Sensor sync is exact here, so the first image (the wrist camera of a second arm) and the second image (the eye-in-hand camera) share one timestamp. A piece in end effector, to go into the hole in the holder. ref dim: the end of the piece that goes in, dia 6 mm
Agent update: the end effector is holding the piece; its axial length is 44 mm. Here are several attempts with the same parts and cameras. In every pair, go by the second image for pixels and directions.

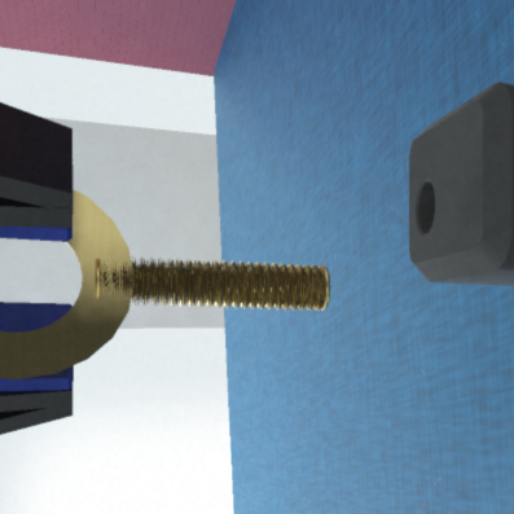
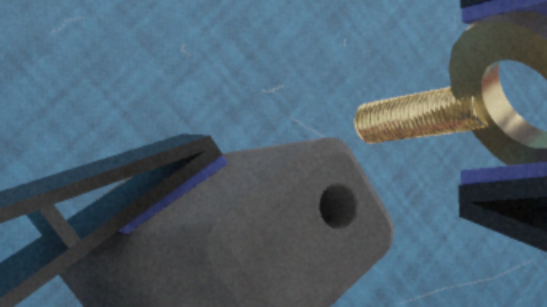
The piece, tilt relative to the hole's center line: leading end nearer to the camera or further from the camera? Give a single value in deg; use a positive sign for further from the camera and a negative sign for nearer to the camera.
0

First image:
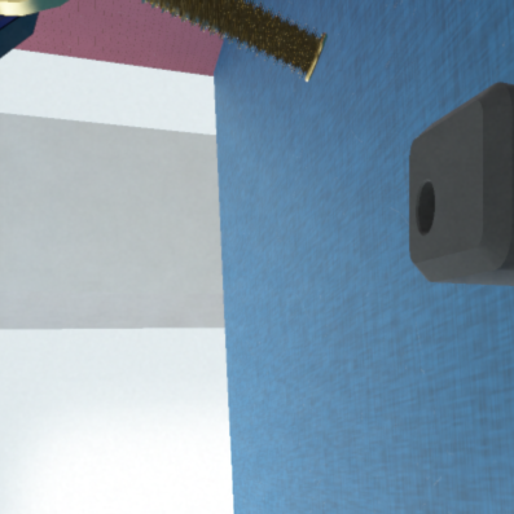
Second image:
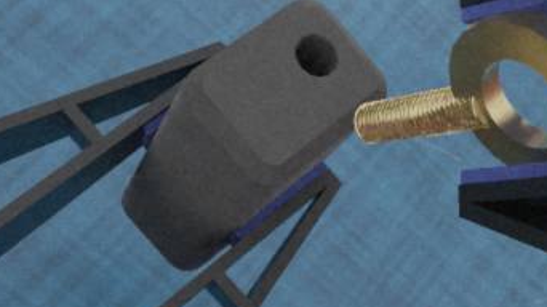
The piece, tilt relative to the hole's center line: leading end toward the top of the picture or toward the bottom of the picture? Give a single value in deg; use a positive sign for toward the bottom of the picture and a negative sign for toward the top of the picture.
-11

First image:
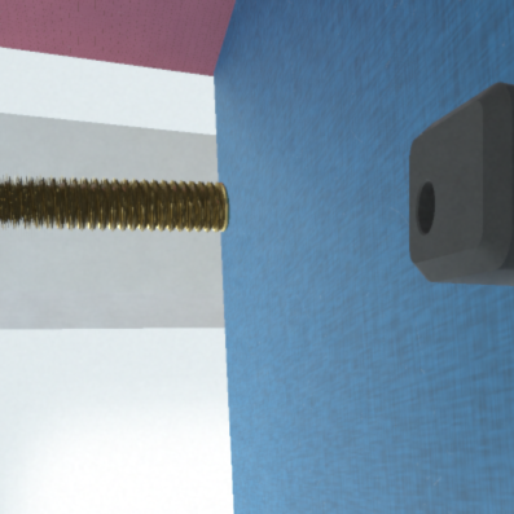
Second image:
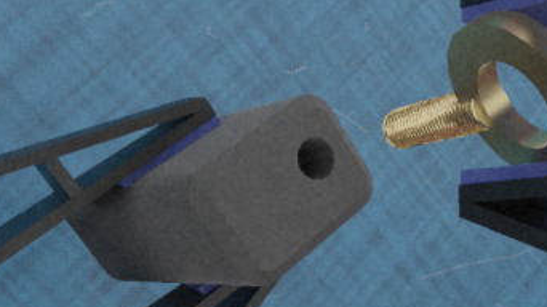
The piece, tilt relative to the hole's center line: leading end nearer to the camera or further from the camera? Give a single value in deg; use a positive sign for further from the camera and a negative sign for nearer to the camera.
7
